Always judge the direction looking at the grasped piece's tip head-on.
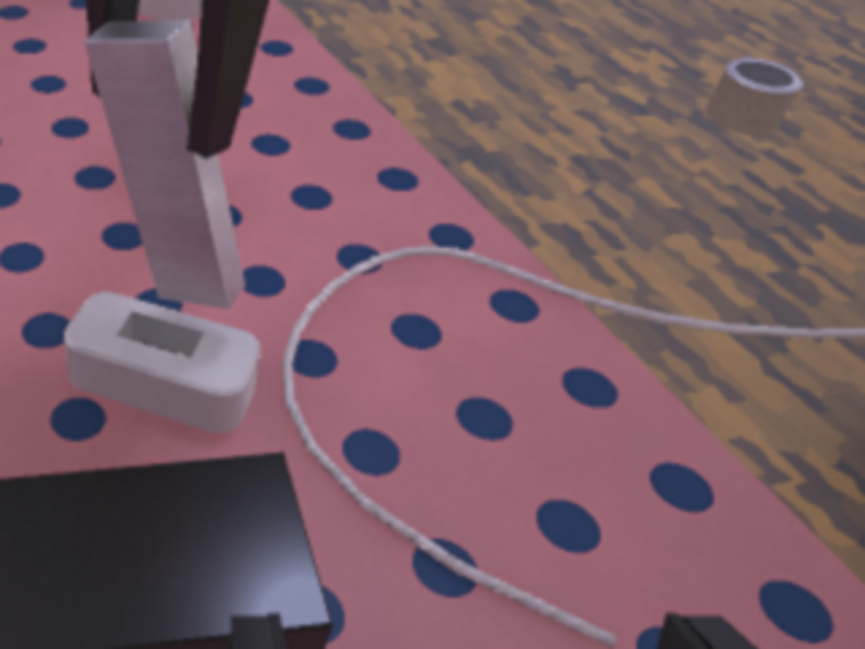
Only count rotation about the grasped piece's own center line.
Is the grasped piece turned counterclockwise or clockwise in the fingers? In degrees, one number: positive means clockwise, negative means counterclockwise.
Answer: 19
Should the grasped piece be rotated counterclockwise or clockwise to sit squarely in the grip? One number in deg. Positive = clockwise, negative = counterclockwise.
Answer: -19
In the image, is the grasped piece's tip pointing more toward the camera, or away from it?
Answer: away
